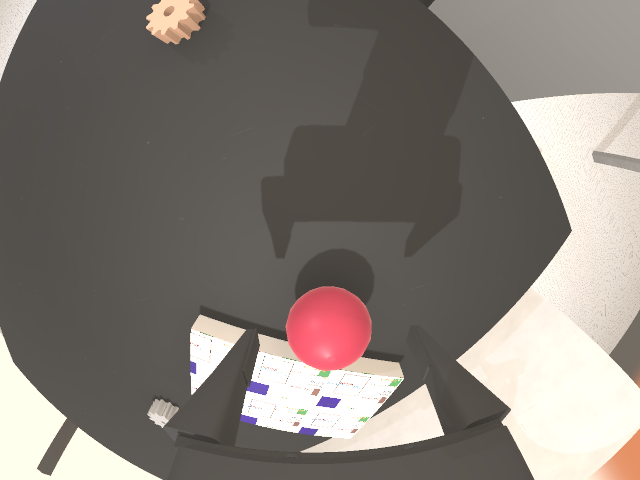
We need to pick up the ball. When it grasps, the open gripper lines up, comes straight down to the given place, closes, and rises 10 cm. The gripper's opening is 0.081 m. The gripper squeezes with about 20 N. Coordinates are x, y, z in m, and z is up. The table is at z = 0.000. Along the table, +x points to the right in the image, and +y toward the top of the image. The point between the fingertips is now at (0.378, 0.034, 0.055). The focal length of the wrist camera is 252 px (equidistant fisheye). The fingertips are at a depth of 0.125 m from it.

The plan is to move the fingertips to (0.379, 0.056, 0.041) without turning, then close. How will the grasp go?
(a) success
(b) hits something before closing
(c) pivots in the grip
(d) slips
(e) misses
e

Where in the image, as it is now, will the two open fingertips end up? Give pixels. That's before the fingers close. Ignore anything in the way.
(260, 288) and (408, 286)

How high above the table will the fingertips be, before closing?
0.041 m
